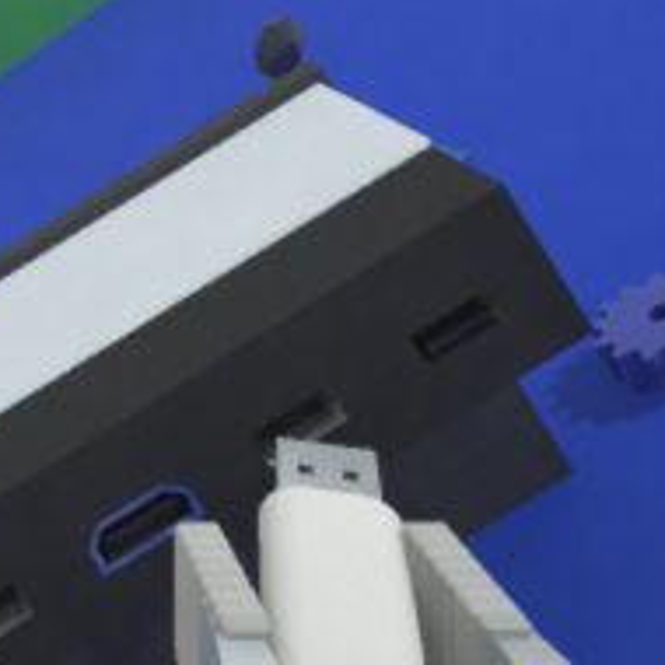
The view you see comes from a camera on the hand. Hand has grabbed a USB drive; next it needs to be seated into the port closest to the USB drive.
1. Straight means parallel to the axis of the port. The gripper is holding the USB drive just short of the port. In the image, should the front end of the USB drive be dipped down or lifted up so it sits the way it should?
down
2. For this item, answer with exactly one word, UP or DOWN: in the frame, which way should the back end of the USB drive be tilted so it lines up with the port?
UP
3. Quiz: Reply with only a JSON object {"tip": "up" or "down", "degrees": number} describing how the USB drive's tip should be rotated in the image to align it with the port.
{"tip": "down", "degrees": 13.7}
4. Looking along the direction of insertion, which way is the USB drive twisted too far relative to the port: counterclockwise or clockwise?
clockwise
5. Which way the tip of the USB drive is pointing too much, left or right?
It points too much to the right.
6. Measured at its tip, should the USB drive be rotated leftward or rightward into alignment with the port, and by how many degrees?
Leftward, 15.8°
